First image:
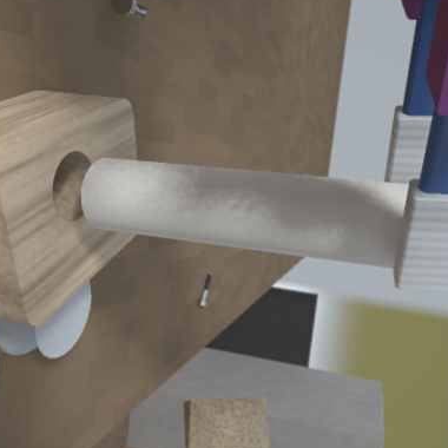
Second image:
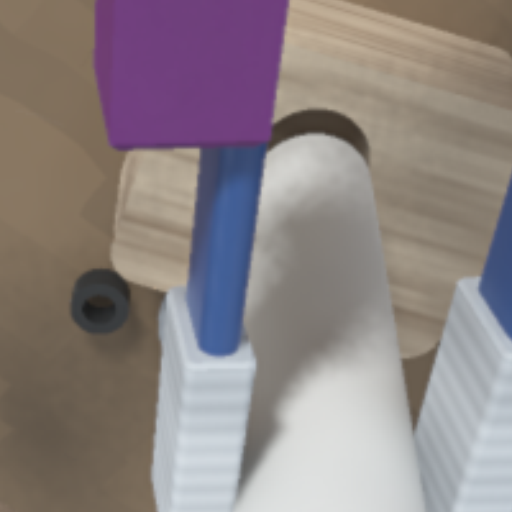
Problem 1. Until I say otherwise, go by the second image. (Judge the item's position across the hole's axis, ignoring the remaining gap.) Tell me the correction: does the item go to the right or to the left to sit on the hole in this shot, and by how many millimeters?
To the right, 1 millimeter

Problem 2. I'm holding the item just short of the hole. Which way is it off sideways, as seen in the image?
Left.

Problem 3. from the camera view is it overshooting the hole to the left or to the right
to the left

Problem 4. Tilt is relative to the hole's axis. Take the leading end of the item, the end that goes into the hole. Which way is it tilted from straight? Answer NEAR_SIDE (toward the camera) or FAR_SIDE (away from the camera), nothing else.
FAR_SIDE

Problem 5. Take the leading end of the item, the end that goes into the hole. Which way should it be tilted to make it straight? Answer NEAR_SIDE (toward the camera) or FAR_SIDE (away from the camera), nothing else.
NEAR_SIDE

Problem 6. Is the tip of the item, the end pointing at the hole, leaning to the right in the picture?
Yes

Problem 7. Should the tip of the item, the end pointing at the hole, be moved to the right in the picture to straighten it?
No

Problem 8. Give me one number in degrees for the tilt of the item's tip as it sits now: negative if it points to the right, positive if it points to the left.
-2°
